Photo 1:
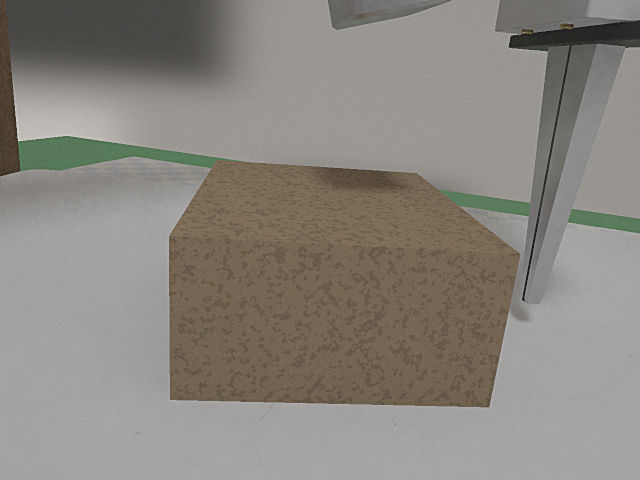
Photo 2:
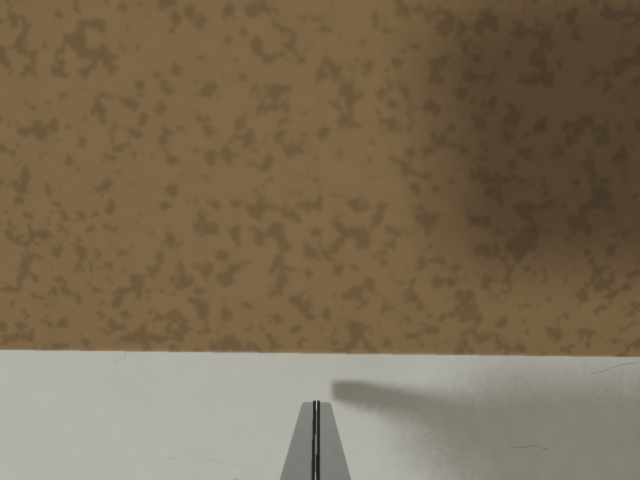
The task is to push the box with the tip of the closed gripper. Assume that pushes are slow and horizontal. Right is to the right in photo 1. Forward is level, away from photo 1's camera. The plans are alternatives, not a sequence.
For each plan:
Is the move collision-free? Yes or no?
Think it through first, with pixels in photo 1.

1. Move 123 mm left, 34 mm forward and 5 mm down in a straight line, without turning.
Path of the gripper's tip: (529, 300) to (278, 266)
Height above the table: 13 mm to 8 mm
After 43 mm, a finger hits the box at (444, 195).
Answer: No

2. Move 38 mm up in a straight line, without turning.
Path of the gripper's tip: (529, 300) to (546, 223)
Height above the table: 13 mm to 52 mm
Nothing is in the way.
Answer: Yes

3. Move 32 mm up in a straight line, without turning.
Path of the gripper's tip: (529, 300) to (543, 237)
Height above the table: 13 mm to 45 mm
Nothing is in the way.
Answer: Yes
